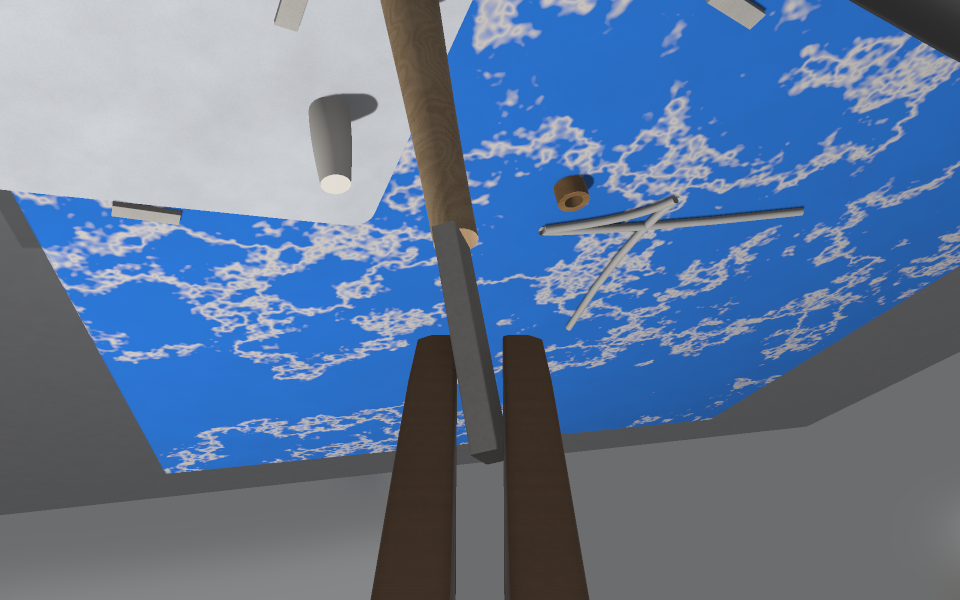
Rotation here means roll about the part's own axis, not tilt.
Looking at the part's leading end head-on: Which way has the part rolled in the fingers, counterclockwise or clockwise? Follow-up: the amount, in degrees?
13.6° clockwise
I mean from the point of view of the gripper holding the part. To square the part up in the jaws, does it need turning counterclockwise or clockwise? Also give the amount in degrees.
13.6° clockwise
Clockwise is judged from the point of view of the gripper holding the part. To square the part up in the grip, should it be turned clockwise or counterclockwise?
Clockwise
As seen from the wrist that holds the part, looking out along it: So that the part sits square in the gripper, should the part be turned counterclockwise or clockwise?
Clockwise
